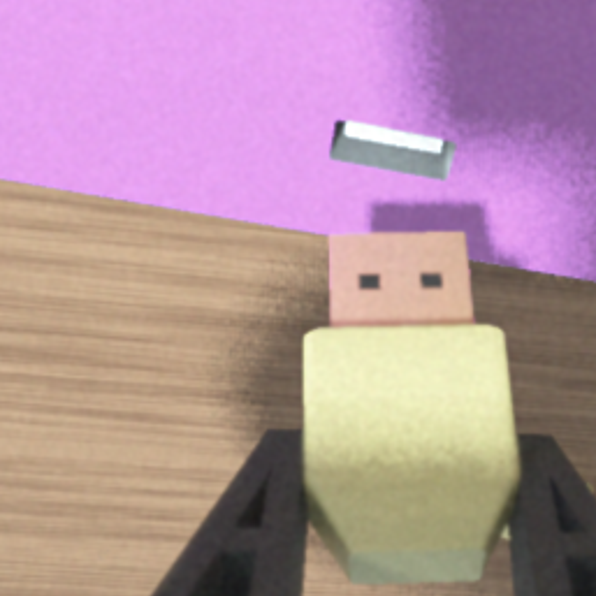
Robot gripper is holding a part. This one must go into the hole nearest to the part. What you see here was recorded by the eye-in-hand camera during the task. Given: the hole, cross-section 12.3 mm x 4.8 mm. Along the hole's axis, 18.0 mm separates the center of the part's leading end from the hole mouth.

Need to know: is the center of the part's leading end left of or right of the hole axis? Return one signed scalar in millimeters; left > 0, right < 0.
-0.6
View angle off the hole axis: 39°
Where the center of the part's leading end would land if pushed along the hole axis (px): (398, 114)
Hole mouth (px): (392, 151)
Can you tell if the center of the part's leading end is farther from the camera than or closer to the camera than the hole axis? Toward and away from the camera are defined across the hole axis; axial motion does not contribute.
Closer
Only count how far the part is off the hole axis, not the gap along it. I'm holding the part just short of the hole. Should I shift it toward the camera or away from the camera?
I should shift it away from the camera.
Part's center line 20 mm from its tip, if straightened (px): (395, 430)
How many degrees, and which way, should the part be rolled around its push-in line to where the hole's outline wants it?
11° clockwise.
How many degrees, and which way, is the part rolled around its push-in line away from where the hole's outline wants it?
11° counterclockwise.
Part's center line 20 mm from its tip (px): (408, 436)
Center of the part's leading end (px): (397, 250)
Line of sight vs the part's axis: 45°
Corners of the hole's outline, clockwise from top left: (335, 118), (457, 142), (446, 181), (328, 159)
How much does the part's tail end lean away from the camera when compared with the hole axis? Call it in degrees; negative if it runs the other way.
2
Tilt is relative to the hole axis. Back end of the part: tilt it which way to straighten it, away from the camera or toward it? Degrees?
Toward the camera, 2°
